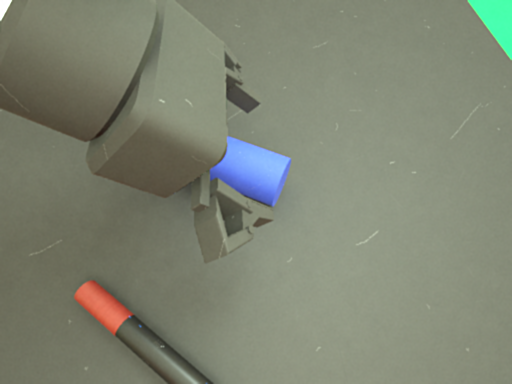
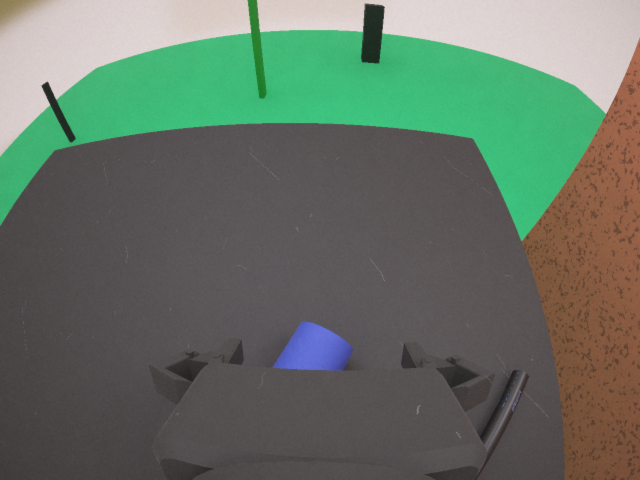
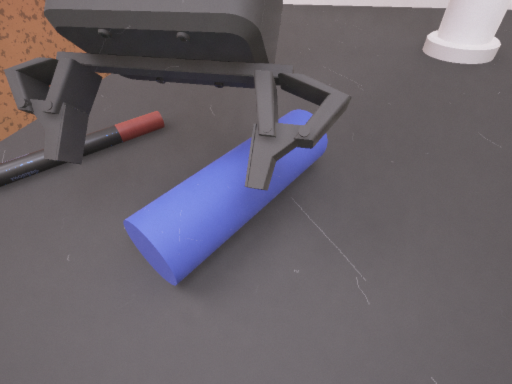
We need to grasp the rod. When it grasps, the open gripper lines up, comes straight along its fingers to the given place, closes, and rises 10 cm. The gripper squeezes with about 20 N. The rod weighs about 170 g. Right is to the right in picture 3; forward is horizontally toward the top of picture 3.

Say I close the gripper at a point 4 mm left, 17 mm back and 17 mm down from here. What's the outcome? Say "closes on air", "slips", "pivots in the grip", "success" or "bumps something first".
slips
